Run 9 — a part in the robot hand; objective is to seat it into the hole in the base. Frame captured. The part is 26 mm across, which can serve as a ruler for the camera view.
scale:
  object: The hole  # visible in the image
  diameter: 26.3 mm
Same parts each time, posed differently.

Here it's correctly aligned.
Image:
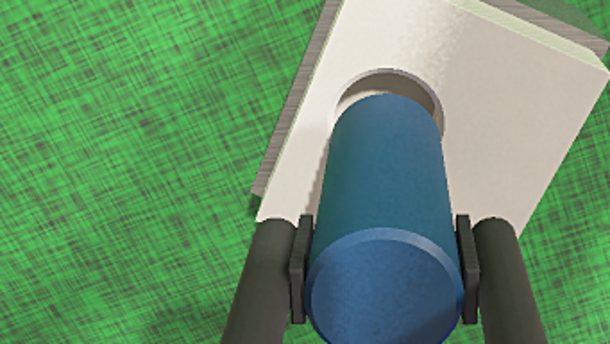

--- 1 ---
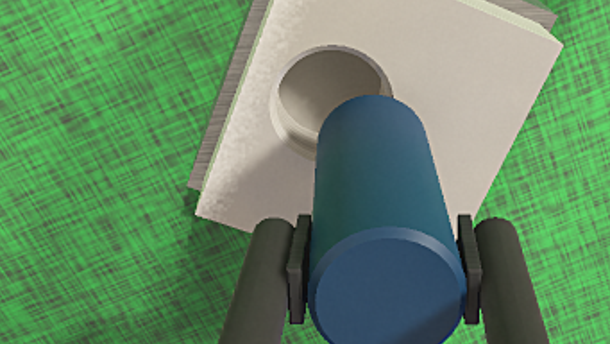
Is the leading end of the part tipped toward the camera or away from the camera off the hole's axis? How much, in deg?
0°
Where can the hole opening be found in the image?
(331, 106)
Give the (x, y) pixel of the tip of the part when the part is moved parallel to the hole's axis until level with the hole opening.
(370, 137)

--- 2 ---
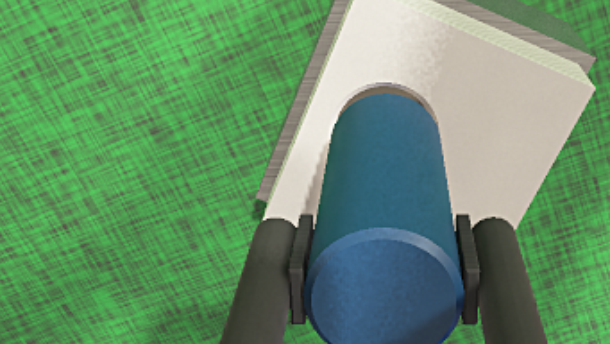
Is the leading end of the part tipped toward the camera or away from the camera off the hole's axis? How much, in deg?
0°
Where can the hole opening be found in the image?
(383, 135)
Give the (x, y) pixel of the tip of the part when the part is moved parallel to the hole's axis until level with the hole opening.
(385, 109)

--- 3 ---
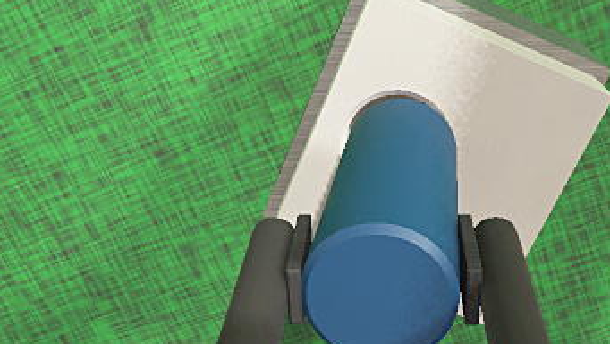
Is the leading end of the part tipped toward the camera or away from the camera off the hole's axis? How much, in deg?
toward, 2°
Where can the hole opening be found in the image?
(396, 145)
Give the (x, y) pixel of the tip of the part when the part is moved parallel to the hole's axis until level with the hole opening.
(400, 128)

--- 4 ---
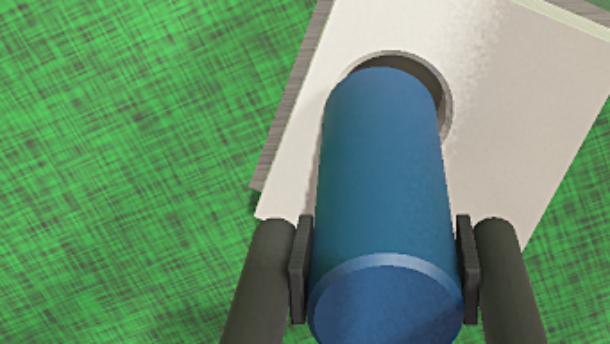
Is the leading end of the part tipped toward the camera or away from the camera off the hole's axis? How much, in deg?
toward, 9°
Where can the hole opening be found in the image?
(390, 111)
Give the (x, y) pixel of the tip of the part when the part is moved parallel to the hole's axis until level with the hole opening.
(379, 111)

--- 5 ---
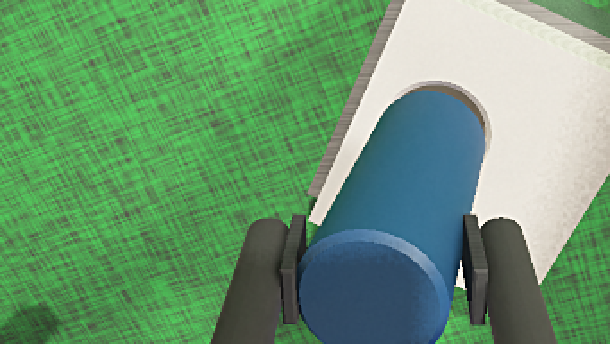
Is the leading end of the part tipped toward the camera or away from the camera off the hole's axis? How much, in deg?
toward, 2°
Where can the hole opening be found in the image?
(434, 135)
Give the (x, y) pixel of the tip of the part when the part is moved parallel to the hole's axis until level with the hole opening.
(435, 111)

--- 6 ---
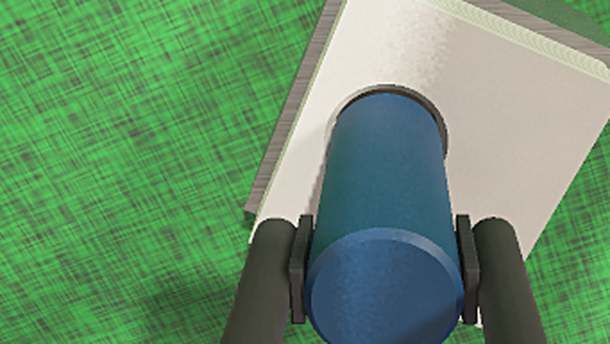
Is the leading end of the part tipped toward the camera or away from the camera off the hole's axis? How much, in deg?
away, 1°
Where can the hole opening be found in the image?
(385, 143)
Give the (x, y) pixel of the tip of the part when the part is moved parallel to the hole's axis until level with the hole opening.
(385, 143)

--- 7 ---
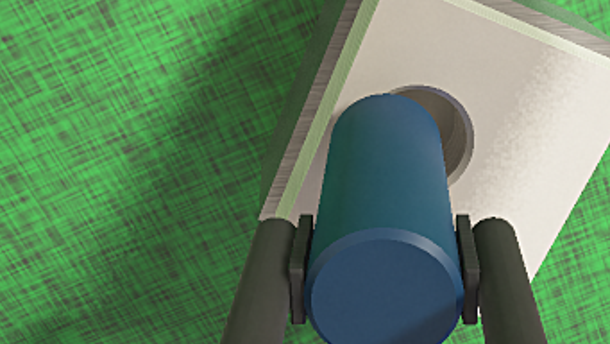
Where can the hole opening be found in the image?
(413, 144)
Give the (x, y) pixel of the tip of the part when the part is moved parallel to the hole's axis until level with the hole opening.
(384, 142)
